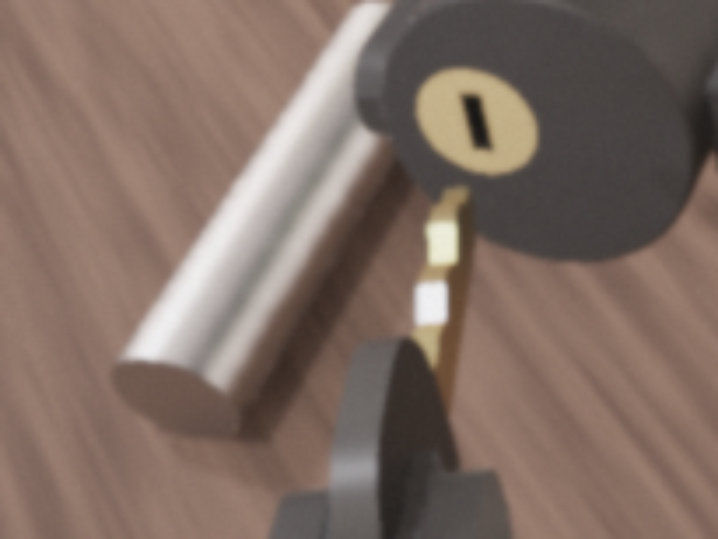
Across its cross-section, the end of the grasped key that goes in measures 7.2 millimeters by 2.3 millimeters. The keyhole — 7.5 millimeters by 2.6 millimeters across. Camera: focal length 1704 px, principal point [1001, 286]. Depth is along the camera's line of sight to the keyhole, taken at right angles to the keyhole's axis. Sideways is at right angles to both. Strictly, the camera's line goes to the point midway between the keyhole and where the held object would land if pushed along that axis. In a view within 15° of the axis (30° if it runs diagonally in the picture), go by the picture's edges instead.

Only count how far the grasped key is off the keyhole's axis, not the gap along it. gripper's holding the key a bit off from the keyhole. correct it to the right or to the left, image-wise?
to the left

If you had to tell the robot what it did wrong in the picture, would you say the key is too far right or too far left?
I'd say it's too far right.

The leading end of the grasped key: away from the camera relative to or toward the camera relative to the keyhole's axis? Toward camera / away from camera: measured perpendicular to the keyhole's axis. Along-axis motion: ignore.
toward

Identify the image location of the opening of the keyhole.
[477, 122]

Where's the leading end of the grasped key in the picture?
[459, 196]

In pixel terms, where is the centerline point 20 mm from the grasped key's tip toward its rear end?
[438, 324]

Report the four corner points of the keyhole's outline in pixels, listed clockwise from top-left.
[458, 92], [481, 93], [495, 151], [472, 150]

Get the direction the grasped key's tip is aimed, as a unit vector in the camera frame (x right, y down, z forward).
[-0.15, -0.62, 0.77]

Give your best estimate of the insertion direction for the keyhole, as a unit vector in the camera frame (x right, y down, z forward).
[0.13, -0.62, 0.78]

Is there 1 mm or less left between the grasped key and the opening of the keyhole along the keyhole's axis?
no

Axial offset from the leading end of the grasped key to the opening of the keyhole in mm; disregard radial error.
17 mm

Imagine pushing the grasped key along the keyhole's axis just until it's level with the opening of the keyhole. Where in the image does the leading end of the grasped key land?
[518, 106]
